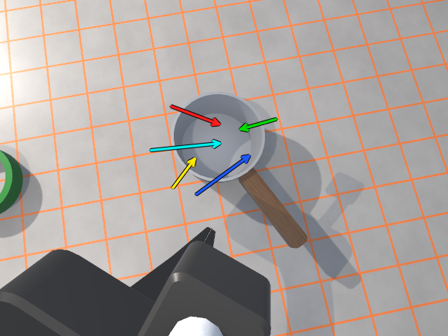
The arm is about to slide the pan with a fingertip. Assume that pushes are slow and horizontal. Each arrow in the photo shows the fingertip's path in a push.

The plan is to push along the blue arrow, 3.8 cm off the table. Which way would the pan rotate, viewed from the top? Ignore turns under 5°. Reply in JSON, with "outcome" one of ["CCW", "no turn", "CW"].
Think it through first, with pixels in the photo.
The push goes from (196, 194) to (248, 156).
In the photo, it goes mostly right.
The center of mass is at (220, 147). Projected to the push's height, it's at (221, 143).
The push's line passes below the center of mass.
Pushing right, below the center of mass, turns it counterclockwise.
Answer: {"outcome": "CCW"}
